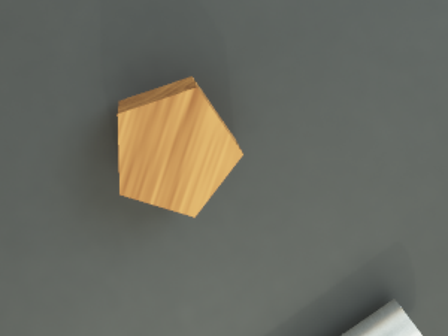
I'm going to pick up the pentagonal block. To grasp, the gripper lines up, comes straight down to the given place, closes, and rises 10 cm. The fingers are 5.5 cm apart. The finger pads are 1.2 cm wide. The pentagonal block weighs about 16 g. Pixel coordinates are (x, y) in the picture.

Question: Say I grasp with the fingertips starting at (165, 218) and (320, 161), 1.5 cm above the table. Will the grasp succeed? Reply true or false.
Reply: false
